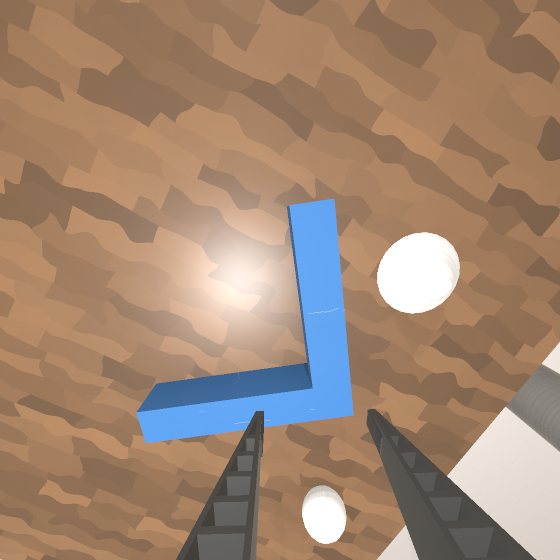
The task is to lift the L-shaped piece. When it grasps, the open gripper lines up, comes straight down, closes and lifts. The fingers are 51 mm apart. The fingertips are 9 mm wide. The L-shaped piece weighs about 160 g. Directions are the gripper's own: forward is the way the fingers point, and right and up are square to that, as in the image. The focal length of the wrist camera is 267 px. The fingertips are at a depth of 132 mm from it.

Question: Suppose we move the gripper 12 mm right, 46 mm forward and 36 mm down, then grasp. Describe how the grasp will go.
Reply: A finger hits the L-shaped piece on the way in.
